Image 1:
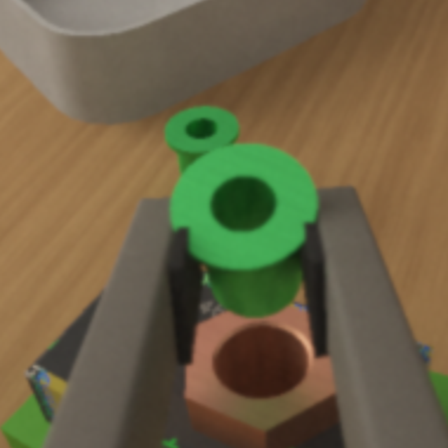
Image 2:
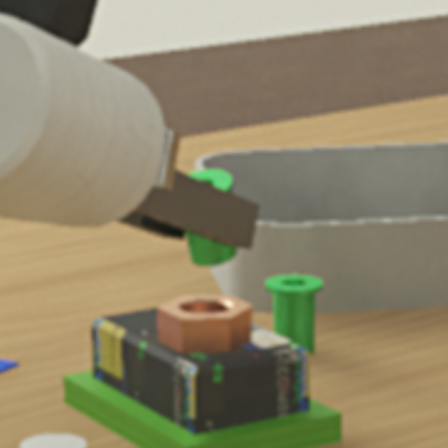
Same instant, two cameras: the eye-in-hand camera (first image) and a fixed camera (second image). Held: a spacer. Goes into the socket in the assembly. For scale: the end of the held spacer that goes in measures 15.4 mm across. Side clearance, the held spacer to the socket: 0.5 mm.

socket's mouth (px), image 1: (262, 359)
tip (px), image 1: (256, 277)
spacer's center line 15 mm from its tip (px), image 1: (249, 237)
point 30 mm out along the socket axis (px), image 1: (253, 246)
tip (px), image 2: (213, 255)
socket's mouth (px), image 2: (205, 306)
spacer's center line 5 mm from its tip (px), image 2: (211, 241)
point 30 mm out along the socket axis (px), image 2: (204, 215)
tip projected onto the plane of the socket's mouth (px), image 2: (214, 301)
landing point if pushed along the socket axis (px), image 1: (260, 331)

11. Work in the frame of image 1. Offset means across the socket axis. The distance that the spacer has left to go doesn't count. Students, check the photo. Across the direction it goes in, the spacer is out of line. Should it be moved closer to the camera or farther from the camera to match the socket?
Closer

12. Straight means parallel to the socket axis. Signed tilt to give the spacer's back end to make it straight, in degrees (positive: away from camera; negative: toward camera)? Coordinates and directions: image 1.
+17°

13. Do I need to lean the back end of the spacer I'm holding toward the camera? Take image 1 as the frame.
No.

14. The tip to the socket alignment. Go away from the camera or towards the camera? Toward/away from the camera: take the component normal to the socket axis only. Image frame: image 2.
towards

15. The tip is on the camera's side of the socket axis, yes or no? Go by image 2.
no
